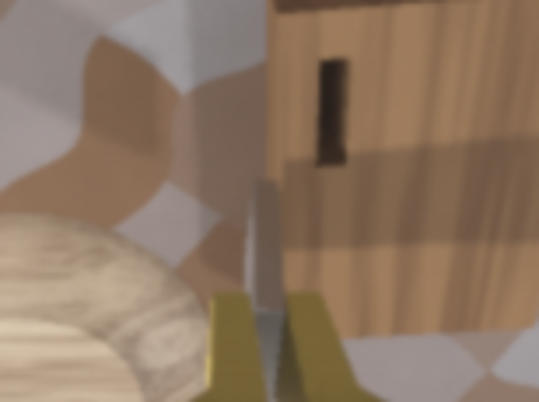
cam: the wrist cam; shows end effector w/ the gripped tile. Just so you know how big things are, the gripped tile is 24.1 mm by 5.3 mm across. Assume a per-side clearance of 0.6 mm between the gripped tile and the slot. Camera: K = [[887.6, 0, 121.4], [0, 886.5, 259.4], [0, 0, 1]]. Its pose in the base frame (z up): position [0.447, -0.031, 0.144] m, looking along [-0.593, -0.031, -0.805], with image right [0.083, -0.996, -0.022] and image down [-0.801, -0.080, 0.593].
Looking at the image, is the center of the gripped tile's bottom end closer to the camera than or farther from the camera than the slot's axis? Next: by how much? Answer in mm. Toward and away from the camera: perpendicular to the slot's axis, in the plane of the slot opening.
farther, 18.3 mm
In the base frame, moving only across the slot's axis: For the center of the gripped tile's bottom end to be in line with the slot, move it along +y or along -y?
-y
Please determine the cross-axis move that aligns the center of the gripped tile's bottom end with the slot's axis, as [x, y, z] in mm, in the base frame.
[25.1, -11.6, 0.0]
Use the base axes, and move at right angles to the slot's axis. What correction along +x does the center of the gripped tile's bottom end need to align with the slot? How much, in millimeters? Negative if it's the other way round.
25.1
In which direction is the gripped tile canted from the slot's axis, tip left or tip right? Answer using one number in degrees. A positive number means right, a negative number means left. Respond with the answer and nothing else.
5
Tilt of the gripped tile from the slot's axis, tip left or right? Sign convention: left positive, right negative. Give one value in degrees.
-5
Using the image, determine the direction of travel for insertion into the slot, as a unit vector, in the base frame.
[0.00, 0.00, -1.00]
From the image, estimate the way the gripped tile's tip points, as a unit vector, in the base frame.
[0.03, -0.09, -1.00]
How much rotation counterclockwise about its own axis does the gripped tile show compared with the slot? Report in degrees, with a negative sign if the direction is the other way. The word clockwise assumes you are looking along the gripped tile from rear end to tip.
-5
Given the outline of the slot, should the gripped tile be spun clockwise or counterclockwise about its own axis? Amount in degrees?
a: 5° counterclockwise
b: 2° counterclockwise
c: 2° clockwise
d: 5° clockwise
a
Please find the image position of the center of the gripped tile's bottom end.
[260, 225]
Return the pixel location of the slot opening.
[333, 114]
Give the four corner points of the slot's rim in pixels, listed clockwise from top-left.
[319, 59], [352, 57], [345, 165], [315, 167]
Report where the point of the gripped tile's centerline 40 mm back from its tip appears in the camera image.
[264, 350]
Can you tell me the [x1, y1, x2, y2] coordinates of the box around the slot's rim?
[315, 57, 352, 167]
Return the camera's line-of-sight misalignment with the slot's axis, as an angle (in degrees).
29°
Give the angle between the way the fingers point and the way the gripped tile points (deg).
6°
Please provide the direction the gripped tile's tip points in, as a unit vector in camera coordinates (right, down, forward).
[0.11, -0.61, 0.79]
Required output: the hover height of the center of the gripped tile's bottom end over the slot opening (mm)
6.4 mm
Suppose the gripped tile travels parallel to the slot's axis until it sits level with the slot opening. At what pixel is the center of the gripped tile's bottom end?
[258, 209]
